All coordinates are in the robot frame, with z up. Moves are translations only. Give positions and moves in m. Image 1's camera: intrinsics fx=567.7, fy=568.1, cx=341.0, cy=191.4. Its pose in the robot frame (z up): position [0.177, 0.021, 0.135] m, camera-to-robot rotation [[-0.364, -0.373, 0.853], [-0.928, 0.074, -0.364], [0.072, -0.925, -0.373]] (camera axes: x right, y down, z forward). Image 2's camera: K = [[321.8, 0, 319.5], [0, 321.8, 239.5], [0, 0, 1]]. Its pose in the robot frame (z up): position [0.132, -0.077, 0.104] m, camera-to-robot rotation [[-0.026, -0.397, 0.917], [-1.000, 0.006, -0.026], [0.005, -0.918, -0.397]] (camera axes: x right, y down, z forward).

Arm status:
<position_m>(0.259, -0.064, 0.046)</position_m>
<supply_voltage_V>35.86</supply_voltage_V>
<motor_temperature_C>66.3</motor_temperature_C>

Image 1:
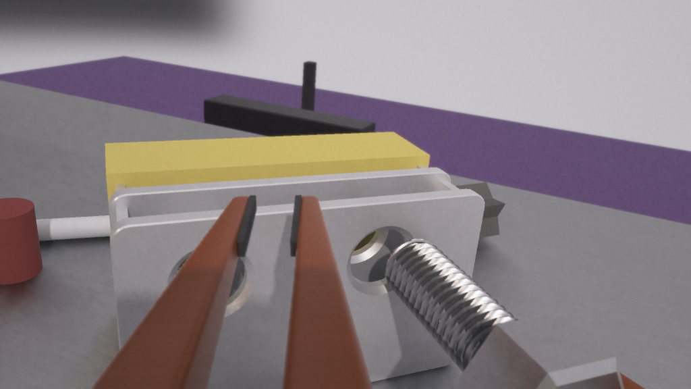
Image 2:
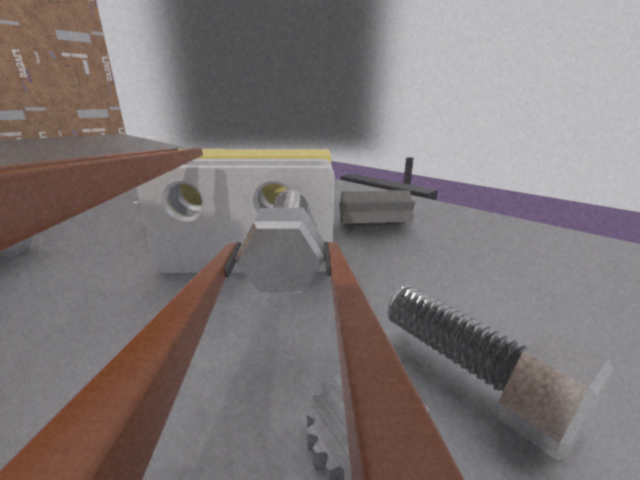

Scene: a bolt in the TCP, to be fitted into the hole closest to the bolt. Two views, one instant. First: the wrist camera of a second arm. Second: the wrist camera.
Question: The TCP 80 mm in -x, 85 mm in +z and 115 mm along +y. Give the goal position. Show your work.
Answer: Now at (0.259, -0.064, 0.046)
Move by (-0.080, 0.115, 0.085)
x: 0.259 - 0.080 = 0.179
y: -0.064 + 0.115 = 0.051
z: 0.046 + 0.085 = 0.131
Answer: (0.179, 0.051, 0.131)

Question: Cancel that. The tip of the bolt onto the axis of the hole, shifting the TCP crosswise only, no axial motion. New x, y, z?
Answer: (0.259, -0.054, 0.048)

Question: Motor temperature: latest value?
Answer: 66.3 C
